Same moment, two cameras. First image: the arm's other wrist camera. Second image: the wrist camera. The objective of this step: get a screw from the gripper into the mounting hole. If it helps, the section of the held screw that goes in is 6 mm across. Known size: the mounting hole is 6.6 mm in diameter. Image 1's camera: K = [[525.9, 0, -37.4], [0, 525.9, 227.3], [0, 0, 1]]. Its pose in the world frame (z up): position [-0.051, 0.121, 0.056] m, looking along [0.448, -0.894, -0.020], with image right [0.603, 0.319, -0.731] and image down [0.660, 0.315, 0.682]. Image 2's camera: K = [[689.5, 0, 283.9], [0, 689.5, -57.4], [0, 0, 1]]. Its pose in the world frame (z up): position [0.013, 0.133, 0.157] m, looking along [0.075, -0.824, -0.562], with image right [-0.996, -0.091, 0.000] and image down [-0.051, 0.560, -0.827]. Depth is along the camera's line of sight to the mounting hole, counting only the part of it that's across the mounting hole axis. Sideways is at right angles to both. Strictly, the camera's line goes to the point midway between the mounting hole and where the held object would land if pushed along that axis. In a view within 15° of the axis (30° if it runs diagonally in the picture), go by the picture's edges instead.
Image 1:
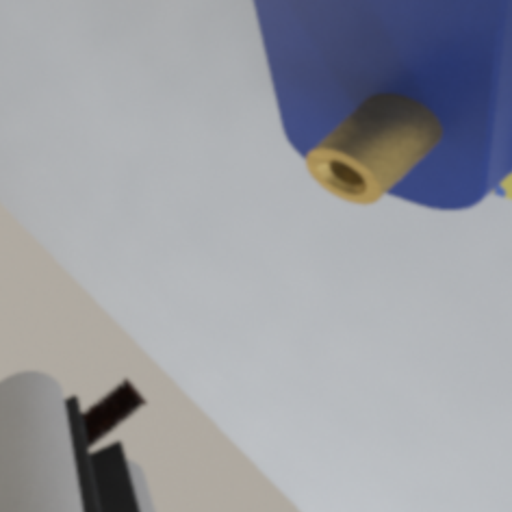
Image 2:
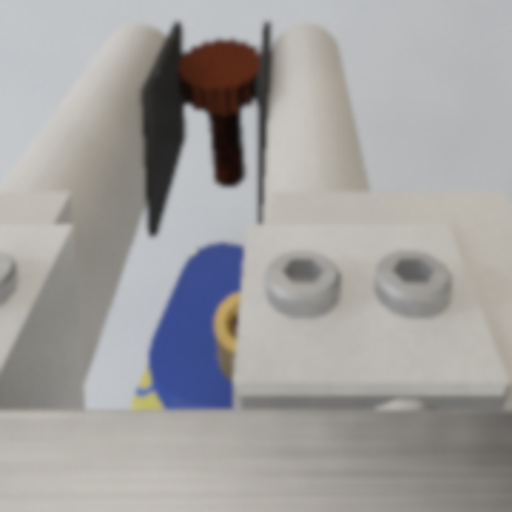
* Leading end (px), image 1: [136, 390]
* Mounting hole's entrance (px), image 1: [341, 177]
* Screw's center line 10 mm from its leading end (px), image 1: [94, 424]
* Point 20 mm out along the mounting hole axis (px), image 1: [264, 249]
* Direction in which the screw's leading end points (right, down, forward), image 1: [0.74, -0.66, -0.12]
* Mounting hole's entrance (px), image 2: [245, 321]
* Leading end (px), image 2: [229, 177]
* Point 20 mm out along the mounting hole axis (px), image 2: [242, 272]
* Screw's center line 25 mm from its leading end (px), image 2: [220, 64]
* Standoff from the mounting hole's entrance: 55.5 mm
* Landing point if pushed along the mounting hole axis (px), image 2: [240, 332]
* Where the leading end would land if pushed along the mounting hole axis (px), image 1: [355, 182]
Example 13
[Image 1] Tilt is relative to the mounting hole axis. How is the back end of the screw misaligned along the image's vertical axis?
Tilted up
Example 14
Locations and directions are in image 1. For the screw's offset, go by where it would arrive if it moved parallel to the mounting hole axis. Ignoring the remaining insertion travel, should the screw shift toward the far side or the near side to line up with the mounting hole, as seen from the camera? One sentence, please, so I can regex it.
It should shift toward the far side.
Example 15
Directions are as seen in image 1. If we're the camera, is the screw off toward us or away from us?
toward us
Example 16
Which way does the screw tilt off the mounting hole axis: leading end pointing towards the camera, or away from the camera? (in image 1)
Towards
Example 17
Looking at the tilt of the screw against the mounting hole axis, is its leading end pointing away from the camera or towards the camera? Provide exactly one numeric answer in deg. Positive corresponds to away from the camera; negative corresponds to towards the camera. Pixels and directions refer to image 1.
-7
